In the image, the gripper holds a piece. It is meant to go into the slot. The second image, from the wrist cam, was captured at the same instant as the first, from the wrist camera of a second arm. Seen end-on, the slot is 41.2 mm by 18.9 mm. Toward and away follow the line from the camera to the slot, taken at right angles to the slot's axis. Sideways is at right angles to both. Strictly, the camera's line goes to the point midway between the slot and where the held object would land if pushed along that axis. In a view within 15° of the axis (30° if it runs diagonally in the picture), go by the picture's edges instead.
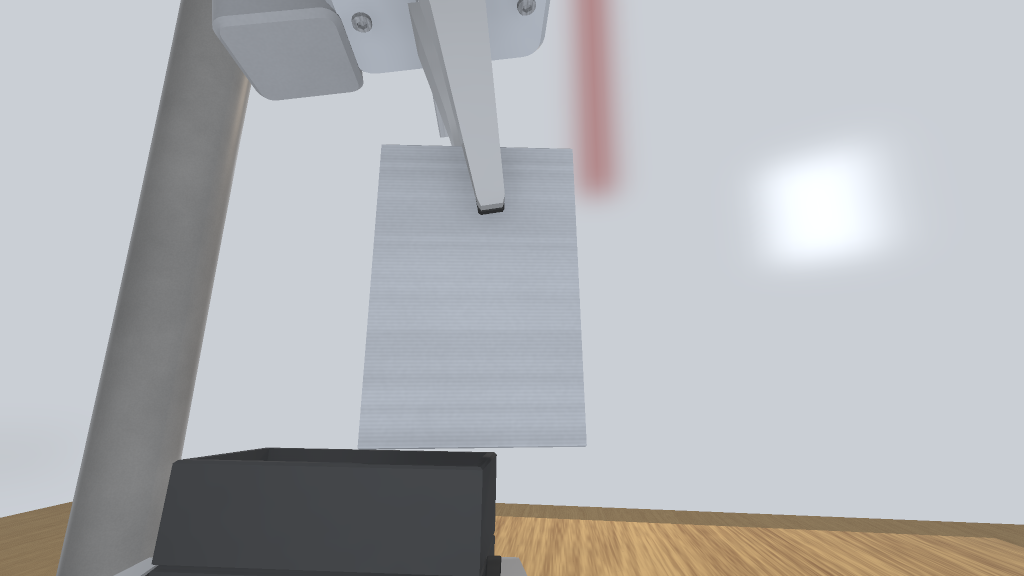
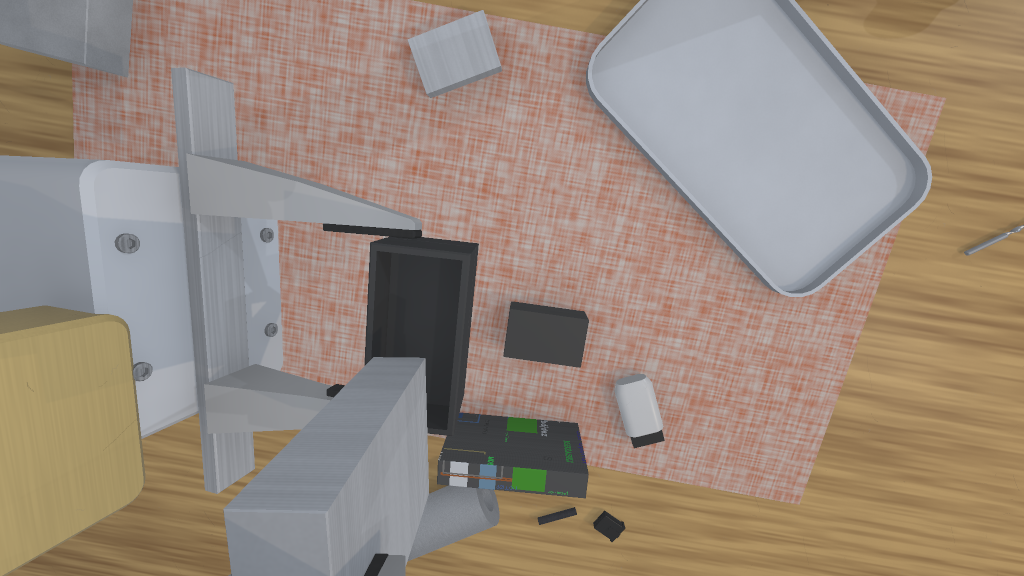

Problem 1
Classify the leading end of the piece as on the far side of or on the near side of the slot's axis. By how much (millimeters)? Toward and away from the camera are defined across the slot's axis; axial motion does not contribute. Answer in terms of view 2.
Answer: 18 mm to the far side
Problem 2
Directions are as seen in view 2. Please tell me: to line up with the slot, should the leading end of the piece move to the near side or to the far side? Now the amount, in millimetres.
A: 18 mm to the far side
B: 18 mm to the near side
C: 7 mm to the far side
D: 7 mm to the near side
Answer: B
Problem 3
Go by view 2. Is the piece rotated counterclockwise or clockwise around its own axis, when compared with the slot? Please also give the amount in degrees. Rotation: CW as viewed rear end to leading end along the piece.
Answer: 6° counterclockwise
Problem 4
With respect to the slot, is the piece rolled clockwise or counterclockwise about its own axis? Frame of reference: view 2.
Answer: Counterclockwise
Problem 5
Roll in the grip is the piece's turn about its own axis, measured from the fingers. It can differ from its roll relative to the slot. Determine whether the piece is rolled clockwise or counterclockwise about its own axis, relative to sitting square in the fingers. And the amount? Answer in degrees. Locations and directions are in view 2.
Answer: 0°
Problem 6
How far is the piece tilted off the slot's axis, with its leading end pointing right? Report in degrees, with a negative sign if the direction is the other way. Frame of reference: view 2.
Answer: 1
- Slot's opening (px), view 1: (356, 455)
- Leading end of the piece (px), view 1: (474, 444)
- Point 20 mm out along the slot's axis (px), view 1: (369, 335)
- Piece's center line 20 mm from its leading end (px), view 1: (476, 322)
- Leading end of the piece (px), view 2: (402, 426)
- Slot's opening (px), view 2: (413, 344)
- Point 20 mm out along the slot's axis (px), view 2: (388, 380)
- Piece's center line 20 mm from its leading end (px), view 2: (374, 479)
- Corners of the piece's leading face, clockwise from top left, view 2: (373, 356), (425, 357), (429, 492), (380, 491)
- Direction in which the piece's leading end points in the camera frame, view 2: [0.02, -0.18, 0.98]
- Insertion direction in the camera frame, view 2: [0.00, -0.20, 0.98]
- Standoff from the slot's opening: 2 mm
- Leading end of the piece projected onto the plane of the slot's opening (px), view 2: (404, 422)
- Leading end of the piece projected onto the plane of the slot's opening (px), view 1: (474, 458)
